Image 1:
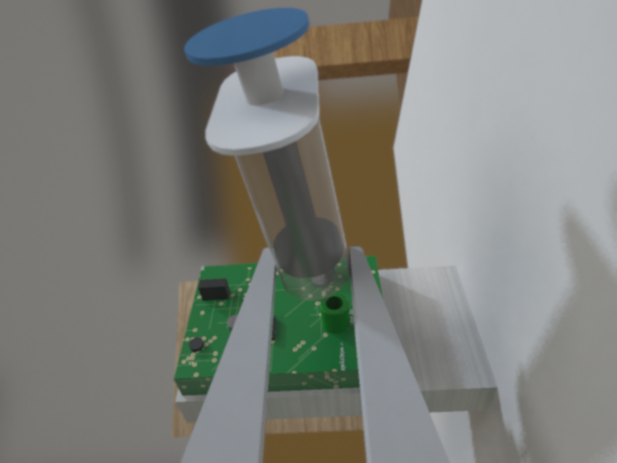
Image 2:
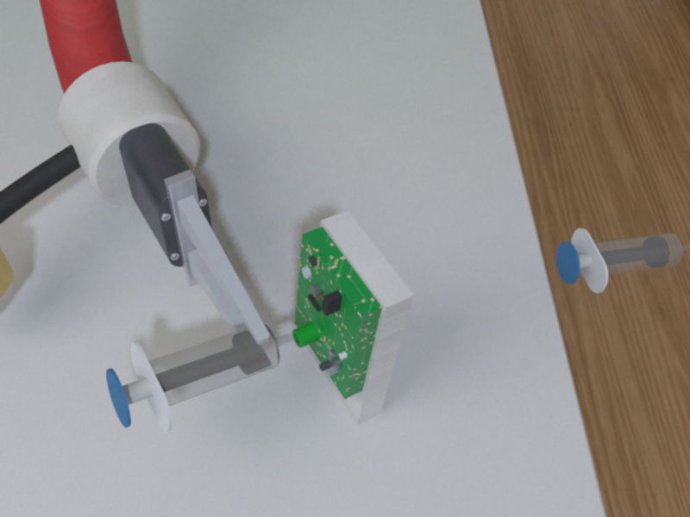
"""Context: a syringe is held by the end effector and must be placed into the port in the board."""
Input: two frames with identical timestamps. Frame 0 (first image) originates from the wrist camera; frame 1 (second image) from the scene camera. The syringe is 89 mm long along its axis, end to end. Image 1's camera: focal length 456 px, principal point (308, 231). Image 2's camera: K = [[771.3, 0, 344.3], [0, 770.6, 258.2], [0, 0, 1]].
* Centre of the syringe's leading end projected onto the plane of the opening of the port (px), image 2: (296, 334)
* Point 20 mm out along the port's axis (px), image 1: (331, 261)
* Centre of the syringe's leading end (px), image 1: (323, 297)
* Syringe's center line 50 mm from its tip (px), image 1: (288, 178)
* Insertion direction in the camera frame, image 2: [0.85, -0.34, 0.40]
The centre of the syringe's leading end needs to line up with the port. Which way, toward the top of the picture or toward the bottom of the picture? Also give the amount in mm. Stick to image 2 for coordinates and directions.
Down, 1.9 mm
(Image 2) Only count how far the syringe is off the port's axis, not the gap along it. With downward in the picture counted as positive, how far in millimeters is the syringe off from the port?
-1.9 mm
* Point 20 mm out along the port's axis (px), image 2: (260, 354)
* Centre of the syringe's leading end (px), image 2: (290, 337)
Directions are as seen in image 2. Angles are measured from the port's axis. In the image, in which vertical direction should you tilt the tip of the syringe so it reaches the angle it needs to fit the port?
Up
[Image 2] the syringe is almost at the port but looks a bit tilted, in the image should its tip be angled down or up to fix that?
its tip should be angled up.
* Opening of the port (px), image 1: (334, 303)
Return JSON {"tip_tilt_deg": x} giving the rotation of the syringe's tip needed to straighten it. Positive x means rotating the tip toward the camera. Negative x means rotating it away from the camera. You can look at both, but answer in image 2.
{"tip_tilt_deg": 6}
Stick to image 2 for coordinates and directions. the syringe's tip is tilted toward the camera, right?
no
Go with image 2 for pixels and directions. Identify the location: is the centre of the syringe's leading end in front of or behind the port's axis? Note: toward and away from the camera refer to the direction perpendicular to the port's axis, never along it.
In front
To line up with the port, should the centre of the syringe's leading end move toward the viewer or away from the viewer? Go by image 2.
Away
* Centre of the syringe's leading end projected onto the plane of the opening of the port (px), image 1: (323, 304)
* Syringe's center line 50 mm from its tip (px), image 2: (197, 370)
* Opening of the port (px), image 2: (296, 339)
